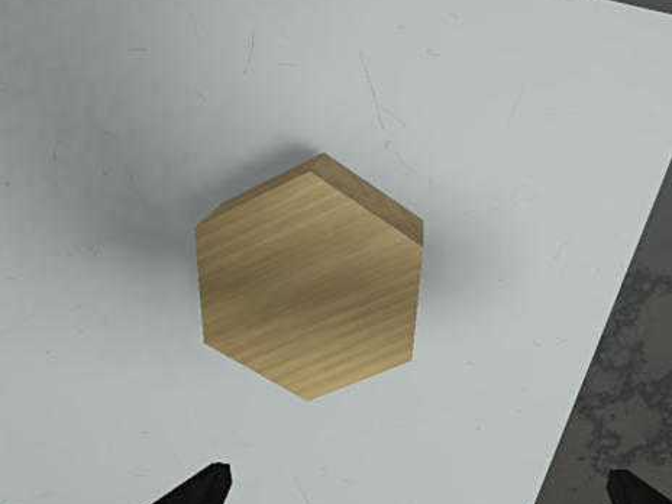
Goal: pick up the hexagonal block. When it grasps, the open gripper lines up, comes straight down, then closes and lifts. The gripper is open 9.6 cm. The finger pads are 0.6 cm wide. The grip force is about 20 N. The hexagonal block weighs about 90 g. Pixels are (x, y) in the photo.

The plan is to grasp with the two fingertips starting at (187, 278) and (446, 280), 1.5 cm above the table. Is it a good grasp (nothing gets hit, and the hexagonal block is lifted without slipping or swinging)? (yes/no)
yes
